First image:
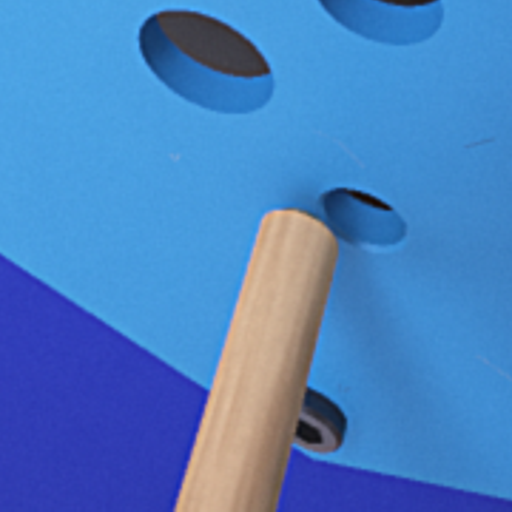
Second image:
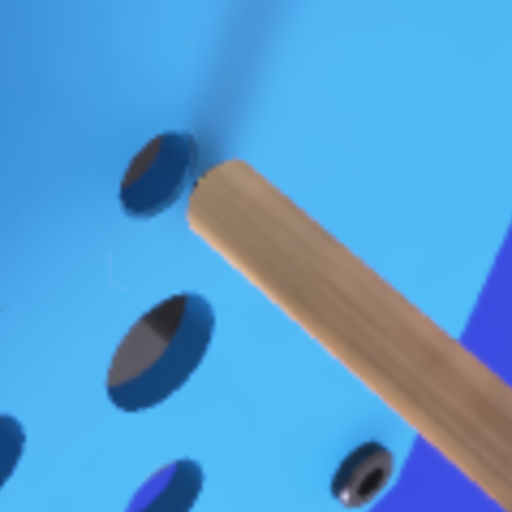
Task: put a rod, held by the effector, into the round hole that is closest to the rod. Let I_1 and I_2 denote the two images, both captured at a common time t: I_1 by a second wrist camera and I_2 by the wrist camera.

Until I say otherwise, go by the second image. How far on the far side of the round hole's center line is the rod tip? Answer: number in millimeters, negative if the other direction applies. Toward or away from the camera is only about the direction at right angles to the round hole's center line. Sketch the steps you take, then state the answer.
The second image: tip at (212, 189), round hole at (158, 175)
The first image: tip at (302, 227), round hole at (362, 221)
Let g be the gap along the axis, d the offset away from the second image's camera, and s the offset downward in the second image
s ≈ -1.4 mm
In the second image it looks 3.3 mm out along the axis: 0.81 g + 0.59 d = 3.3
In the first image it looks -3.7 mm across the axis (right is positive): -1.0 d + 0.04 s = -3.7
Solving: g = 1.4 mm, d = 3.6 mm
Answer: 3.6
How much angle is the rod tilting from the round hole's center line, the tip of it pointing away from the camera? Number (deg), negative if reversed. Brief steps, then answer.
If it were straight, the rod would be seen about 55° from end-on
It's seen about 54° from end-on
Its back end leans 55 - 54 = 1° nearer to the camera, so its tip points further from the camera
Answer: 1
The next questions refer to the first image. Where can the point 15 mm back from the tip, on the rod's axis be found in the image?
(243, 444)
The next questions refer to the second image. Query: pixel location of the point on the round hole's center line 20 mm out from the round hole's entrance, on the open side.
(372, 349)
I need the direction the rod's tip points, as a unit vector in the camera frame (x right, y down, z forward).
[-0.59, -0.63, 0.50]
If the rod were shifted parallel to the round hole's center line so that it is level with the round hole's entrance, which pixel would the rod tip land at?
(198, 178)
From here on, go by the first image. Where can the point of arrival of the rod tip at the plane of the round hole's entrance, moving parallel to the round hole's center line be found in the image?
(308, 209)
